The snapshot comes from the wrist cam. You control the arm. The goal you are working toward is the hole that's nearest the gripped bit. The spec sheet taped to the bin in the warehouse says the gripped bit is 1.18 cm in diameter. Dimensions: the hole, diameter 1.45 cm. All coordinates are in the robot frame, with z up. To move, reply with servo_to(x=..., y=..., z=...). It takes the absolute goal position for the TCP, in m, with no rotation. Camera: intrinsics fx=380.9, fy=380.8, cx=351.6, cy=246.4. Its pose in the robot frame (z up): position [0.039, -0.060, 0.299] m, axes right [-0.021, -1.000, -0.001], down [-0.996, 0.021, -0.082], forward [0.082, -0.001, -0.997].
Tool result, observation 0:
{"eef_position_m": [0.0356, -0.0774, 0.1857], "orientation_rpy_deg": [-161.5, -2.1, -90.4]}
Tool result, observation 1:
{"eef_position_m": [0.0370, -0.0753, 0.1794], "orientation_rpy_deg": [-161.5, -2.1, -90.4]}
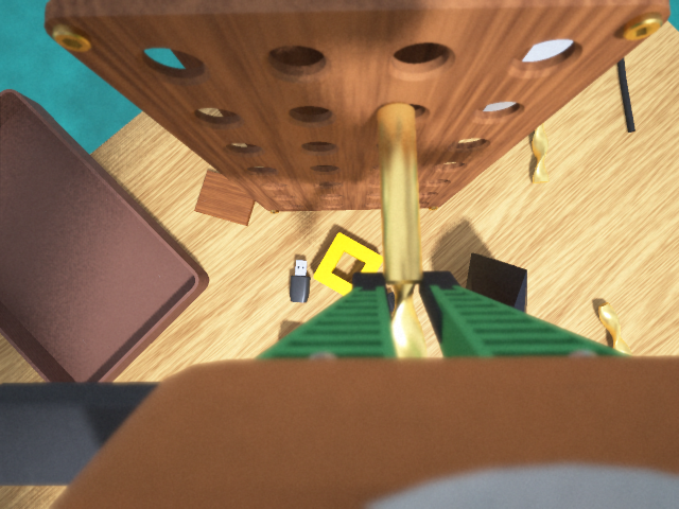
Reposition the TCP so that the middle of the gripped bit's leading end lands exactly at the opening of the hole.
servo_to(x=0.0374, y=-0.0787, z=0.1735)
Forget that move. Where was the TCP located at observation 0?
[0.0356, -0.0774, 0.1857]
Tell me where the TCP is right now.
[0.0370, -0.0753, 0.1794]
